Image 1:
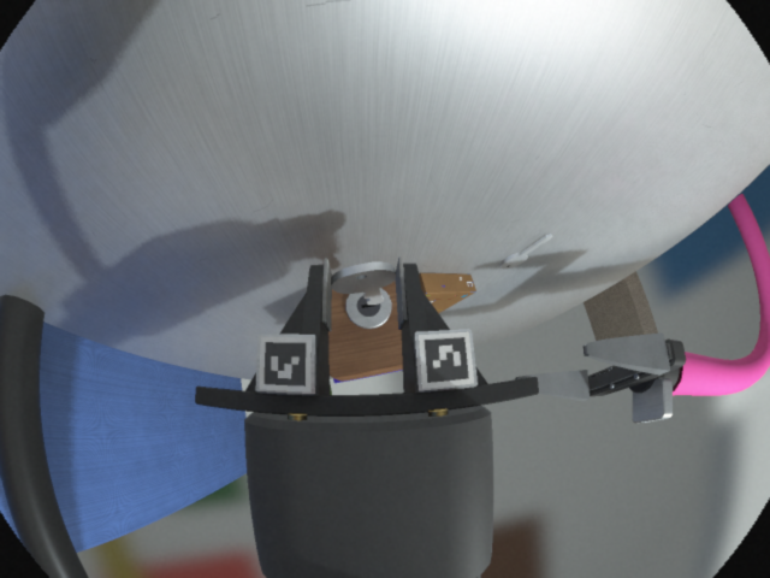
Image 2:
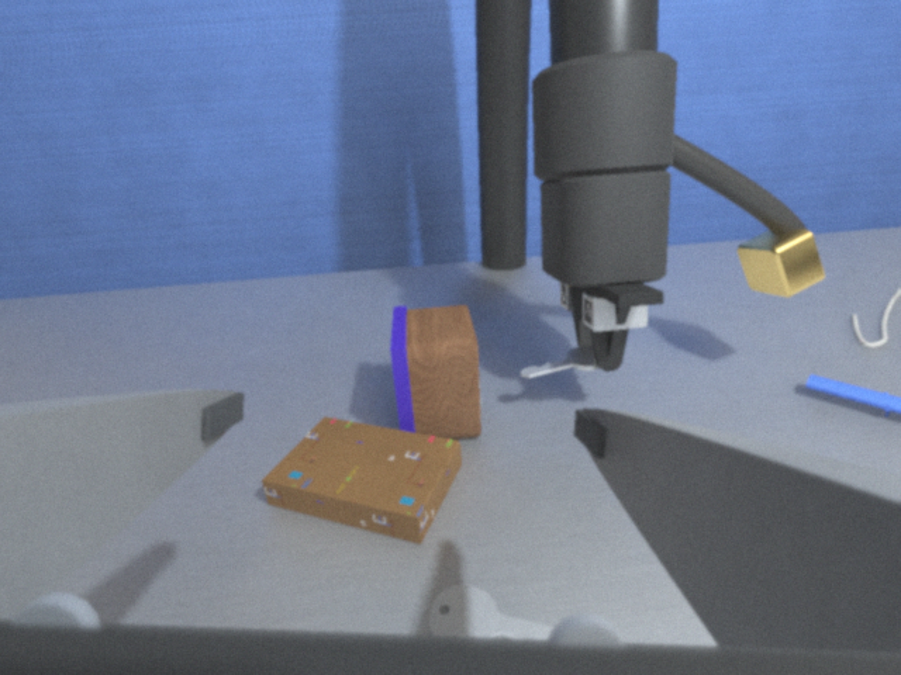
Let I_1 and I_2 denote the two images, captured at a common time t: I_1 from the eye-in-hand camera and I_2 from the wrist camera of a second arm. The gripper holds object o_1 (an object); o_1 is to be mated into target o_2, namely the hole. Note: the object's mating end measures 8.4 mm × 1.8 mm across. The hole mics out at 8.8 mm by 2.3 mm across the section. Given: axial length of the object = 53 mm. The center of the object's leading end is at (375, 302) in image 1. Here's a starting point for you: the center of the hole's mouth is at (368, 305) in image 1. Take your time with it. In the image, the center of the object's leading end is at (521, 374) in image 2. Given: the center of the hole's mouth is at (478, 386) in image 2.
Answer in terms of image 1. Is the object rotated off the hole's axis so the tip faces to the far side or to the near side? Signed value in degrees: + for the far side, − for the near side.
7
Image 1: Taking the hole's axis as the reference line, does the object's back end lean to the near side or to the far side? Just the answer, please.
near side
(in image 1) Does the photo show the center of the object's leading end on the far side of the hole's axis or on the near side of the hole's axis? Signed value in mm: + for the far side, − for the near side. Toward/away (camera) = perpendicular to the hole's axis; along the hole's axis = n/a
-6.1
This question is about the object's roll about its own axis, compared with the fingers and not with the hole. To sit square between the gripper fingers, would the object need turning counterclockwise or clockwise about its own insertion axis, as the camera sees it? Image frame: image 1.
Clockwise
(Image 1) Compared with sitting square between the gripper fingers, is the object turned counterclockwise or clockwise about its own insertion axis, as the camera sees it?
Counterclockwise
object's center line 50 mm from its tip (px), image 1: (359, 271)
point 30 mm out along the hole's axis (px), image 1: (369, 287)
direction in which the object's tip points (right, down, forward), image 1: [0.09, 0.29, 0.95]
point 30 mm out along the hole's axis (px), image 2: (530, 381)
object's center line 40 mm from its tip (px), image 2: (587, 357)
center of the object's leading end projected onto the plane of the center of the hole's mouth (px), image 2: (478, 377)
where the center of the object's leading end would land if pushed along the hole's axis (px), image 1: (374, 315)
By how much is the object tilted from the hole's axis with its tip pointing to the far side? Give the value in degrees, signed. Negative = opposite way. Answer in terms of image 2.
-6
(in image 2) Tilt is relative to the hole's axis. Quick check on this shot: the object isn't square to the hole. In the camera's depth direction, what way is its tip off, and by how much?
Toward the camera, 6°
